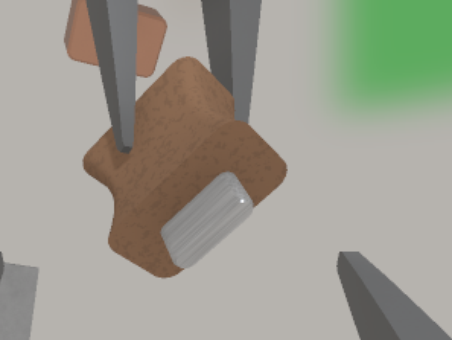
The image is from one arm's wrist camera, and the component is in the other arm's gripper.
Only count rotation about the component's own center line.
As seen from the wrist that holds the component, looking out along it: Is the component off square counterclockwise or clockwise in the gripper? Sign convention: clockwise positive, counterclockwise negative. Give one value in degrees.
-29
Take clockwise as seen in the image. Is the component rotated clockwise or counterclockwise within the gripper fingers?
Clockwise
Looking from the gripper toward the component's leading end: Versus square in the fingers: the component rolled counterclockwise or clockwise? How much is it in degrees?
Counterclockwise, 29°
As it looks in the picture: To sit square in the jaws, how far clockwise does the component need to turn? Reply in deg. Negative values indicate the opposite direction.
-29
